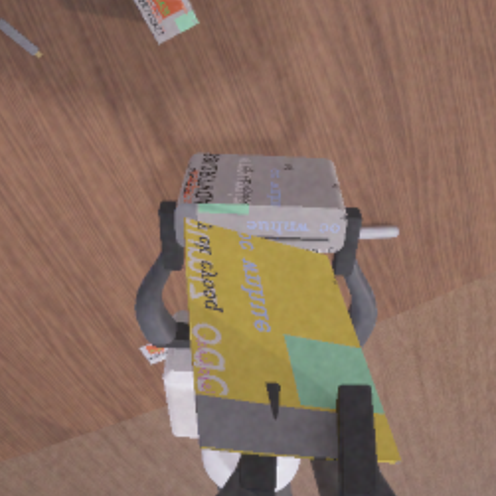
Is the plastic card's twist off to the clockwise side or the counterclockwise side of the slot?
clockwise

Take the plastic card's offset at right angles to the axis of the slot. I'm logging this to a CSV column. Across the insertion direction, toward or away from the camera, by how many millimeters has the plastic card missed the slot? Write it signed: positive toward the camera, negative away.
13

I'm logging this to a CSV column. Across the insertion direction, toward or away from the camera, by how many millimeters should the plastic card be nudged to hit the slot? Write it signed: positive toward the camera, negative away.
-13

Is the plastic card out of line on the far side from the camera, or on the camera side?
On the camera side, 13 mm.

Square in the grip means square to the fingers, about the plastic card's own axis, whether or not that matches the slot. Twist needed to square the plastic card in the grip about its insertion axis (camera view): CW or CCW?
CCW

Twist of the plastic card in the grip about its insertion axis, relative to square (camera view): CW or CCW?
CW

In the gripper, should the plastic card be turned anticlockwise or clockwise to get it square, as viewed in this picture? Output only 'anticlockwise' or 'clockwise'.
anticlockwise

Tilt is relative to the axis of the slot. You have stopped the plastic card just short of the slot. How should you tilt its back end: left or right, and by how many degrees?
Left, 8.3°

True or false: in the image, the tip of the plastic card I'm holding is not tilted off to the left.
False

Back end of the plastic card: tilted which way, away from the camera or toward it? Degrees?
Away from the camera, 4.0°

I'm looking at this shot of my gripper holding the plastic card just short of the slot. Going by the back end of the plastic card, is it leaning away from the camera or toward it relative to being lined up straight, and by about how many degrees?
Away from the camera, 4.0°
